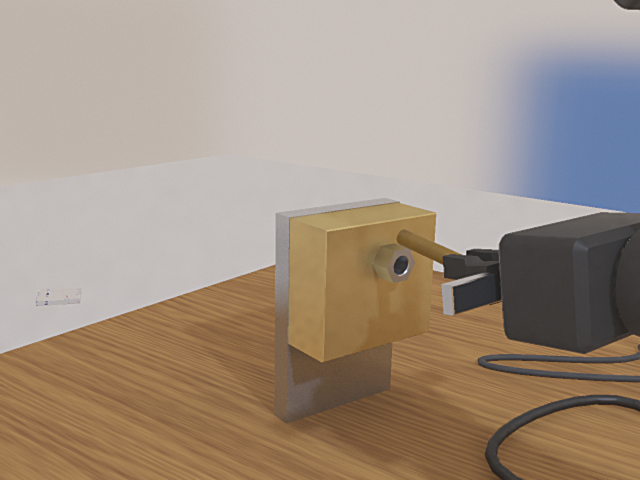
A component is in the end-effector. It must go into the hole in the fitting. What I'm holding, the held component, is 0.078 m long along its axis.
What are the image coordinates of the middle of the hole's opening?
(401,265)
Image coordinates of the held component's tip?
(403,237)
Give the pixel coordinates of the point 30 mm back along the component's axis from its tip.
(439,253)
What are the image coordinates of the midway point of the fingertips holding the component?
(459,263)
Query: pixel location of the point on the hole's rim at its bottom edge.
(398,275)
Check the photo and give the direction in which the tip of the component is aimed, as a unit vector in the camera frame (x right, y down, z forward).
[-0.54, -0.30, 0.78]
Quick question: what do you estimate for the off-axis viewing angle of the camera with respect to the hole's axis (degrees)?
46 deg
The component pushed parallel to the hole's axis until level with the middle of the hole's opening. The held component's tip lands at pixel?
(393,234)
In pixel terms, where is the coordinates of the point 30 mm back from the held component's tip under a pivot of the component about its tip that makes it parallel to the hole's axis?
(442,249)
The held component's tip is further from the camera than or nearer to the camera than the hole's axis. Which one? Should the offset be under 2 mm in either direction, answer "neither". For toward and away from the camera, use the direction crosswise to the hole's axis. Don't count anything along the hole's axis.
Nearer
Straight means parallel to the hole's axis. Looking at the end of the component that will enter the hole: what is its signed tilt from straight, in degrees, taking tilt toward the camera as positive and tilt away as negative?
-2°
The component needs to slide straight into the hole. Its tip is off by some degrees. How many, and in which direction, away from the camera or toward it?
2 degrees, away from the camera.
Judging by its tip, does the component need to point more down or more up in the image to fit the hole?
down
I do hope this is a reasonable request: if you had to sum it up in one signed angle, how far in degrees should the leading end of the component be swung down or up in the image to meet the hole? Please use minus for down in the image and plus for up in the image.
-5°
